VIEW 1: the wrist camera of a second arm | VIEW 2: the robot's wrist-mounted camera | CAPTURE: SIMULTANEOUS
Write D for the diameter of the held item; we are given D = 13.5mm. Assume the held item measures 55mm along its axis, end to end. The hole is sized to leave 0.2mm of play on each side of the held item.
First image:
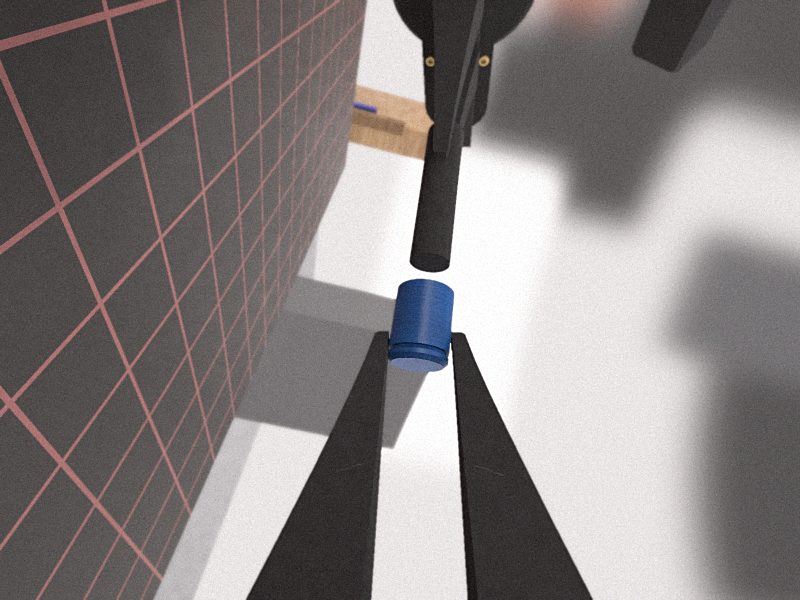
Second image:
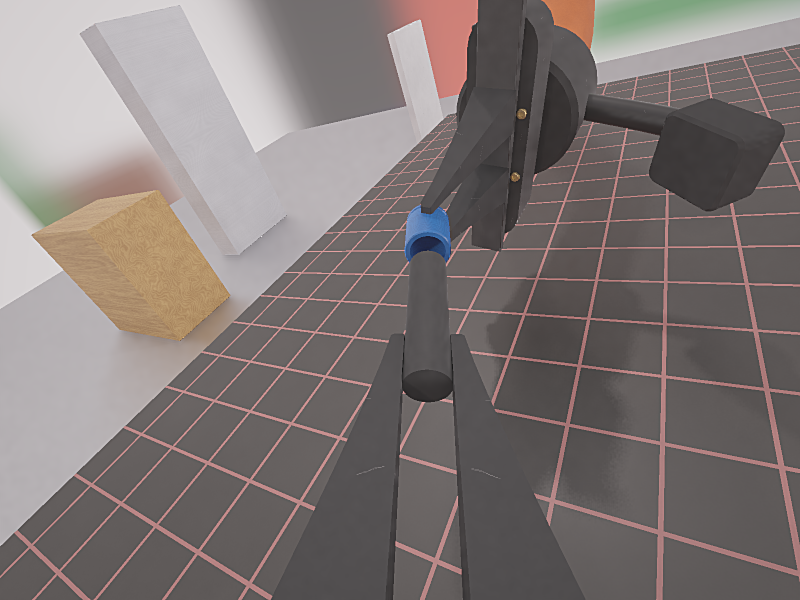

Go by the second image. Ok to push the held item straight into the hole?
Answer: Yes. It's lined up and straight, so slide it straight in.
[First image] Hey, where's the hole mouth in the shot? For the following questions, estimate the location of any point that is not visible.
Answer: (426, 290)
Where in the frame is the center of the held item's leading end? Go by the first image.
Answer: (429, 263)
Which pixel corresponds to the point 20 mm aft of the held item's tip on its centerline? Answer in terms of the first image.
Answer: (435, 212)
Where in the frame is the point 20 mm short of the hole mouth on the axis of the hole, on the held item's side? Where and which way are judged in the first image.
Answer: (432, 236)
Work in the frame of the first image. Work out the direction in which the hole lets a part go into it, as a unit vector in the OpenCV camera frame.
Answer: [-0.13, 0.91, -0.39]
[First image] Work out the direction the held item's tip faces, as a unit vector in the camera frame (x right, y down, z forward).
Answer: [-0.14, 0.91, -0.39]
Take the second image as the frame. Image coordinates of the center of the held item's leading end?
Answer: (427, 266)
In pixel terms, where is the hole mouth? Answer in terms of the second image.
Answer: (427, 251)
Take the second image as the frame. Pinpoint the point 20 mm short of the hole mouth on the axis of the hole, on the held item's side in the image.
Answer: (427, 283)
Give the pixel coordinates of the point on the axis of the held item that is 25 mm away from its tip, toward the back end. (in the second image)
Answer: (427, 310)
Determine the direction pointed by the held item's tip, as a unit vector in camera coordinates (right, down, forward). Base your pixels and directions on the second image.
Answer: [0.05, -0.64, 0.77]
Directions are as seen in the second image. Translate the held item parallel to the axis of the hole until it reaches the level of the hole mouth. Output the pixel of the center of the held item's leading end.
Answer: (427, 251)
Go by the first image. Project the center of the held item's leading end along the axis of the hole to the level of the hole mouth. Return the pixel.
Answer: (426, 290)
